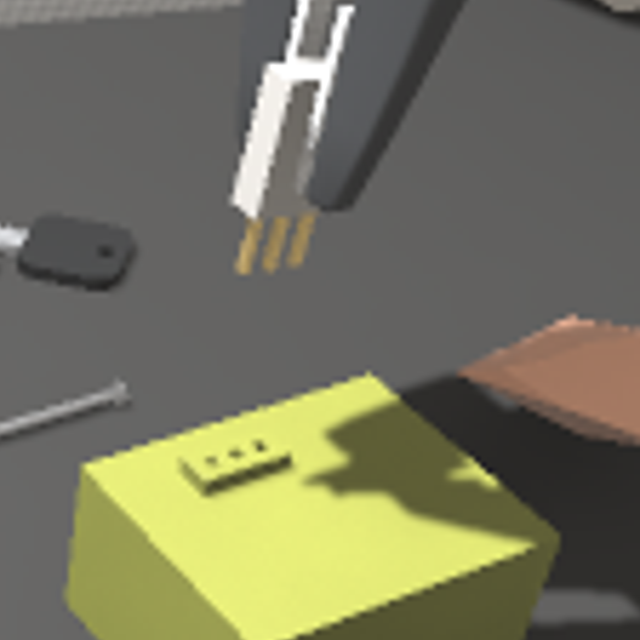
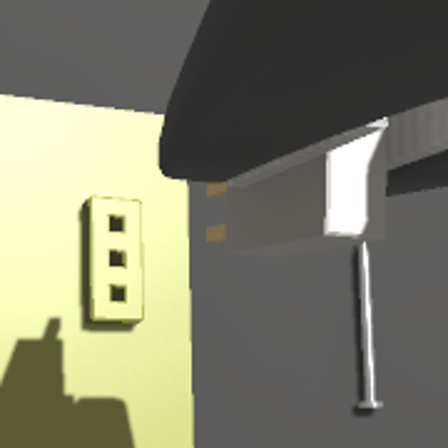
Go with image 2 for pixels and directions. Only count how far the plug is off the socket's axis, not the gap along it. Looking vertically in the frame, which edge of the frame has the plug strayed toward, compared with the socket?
The top edge
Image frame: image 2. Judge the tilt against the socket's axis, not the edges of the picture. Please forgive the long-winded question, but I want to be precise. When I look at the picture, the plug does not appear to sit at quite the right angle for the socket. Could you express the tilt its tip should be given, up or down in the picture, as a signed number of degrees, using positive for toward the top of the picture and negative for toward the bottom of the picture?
-7°
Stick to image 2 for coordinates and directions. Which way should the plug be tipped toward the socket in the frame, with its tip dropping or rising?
dropping
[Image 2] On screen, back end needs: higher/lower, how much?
Higher, 7°
